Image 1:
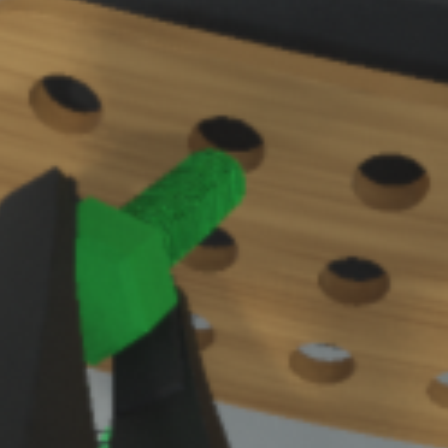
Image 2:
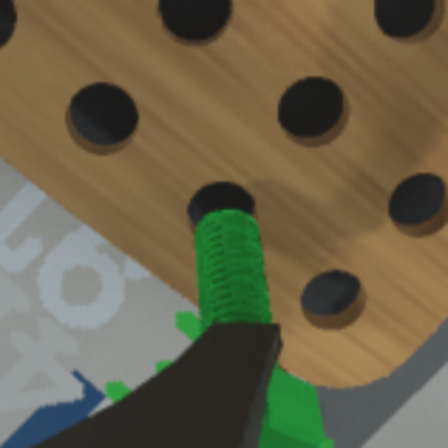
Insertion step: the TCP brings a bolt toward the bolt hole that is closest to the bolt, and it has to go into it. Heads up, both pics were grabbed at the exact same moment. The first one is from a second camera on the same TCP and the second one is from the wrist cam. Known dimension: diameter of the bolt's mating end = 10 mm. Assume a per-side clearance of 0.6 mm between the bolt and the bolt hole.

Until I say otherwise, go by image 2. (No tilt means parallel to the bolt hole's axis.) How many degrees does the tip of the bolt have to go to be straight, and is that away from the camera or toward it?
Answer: 23°, away from the camera
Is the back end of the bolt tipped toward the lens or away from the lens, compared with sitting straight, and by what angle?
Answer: Away from the lens, 23°
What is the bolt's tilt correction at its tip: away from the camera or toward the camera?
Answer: The tip needs 23° away from the camera.
